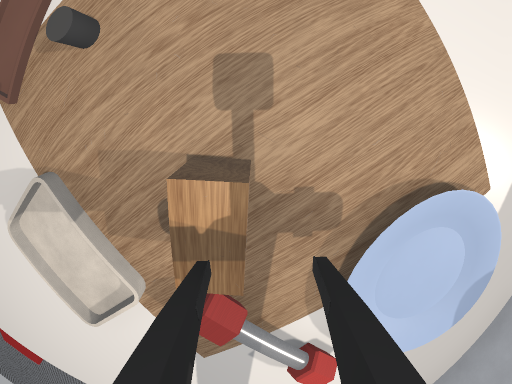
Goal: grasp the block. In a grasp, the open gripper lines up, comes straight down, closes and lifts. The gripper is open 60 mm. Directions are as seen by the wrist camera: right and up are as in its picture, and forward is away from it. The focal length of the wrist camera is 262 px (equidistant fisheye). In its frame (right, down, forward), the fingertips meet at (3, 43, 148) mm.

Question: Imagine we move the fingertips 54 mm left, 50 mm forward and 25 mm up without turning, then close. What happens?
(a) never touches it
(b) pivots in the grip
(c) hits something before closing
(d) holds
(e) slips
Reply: c
